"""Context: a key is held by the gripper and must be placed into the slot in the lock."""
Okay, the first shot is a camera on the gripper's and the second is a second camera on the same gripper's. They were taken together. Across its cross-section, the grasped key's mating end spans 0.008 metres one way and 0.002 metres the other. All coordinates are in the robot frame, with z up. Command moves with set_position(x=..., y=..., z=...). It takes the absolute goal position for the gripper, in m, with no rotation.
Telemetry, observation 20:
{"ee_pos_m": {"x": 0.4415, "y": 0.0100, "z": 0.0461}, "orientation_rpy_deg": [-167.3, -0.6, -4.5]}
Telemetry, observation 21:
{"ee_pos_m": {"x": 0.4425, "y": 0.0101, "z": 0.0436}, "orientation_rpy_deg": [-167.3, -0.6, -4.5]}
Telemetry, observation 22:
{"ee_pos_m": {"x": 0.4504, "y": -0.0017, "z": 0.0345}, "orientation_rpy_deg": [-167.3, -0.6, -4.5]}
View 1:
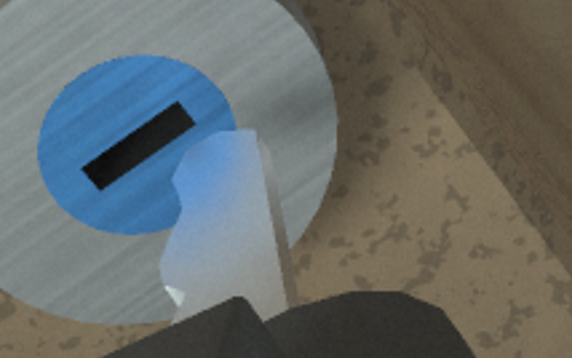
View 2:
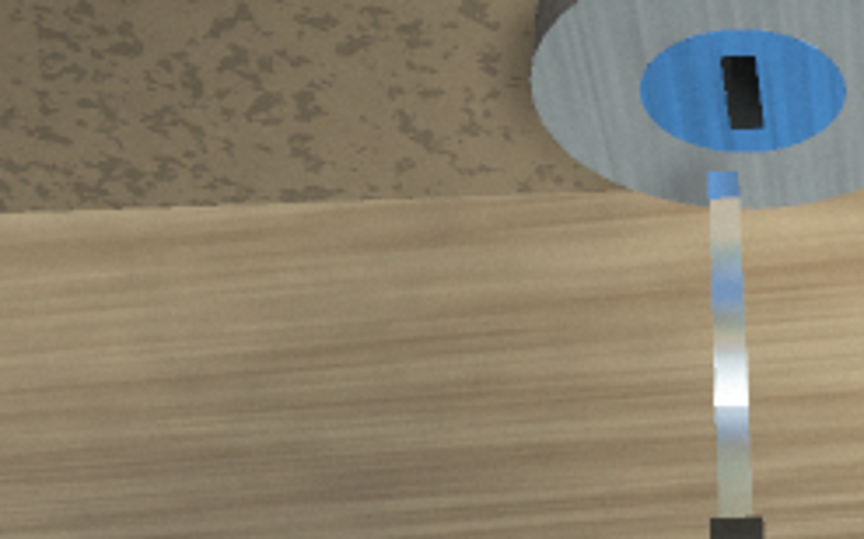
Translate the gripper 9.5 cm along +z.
set_position(x=0.4504, y=-0.0017, z=0.1295)

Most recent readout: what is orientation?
[-167.3, -0.6, -4.5]

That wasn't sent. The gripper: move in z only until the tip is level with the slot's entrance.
set_position(x=0.4504, y=-0.0017, z=0.0304)
